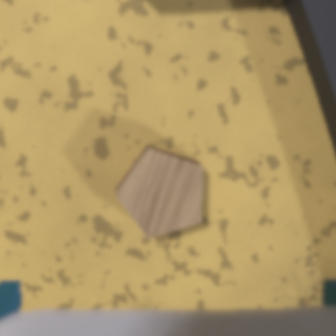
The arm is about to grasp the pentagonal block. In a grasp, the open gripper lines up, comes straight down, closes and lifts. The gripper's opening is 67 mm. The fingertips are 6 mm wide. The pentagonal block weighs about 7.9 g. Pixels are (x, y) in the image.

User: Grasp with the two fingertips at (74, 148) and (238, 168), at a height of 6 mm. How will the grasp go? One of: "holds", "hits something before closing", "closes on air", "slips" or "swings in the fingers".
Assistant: holds
